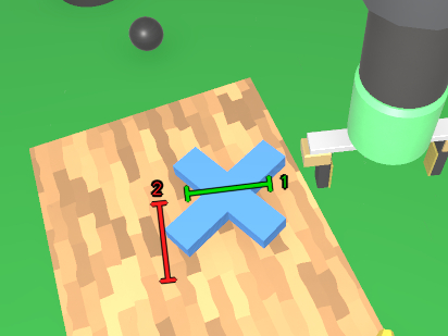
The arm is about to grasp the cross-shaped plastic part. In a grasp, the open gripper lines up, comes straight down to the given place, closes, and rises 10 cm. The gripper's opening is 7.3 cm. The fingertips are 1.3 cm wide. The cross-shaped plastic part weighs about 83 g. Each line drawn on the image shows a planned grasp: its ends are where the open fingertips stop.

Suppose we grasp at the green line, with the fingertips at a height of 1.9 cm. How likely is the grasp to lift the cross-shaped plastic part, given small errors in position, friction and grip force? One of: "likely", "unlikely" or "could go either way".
unlikely
